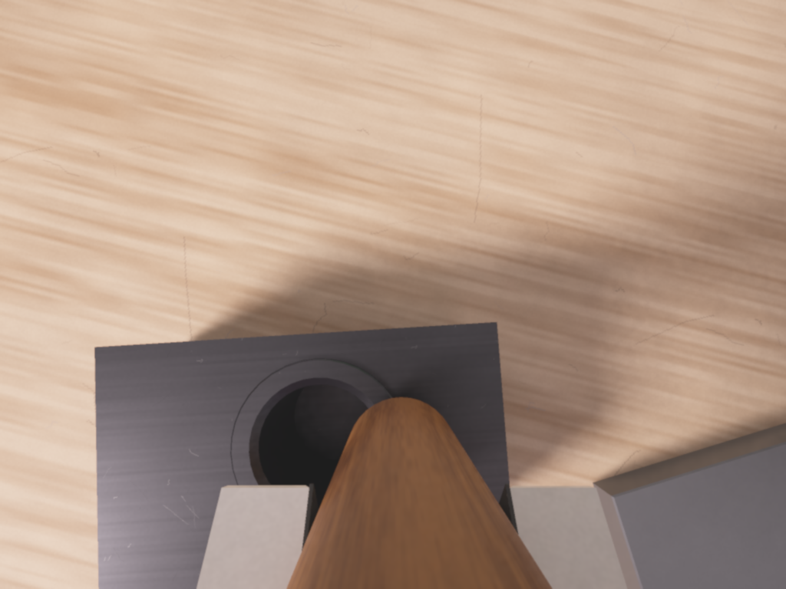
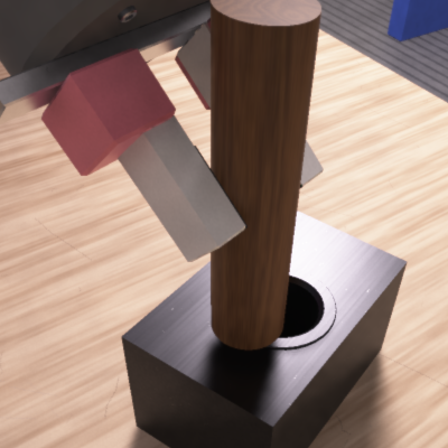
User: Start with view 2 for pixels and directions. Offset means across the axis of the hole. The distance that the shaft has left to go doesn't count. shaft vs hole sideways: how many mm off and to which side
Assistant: 11.8 mm, left
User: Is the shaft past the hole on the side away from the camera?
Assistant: No
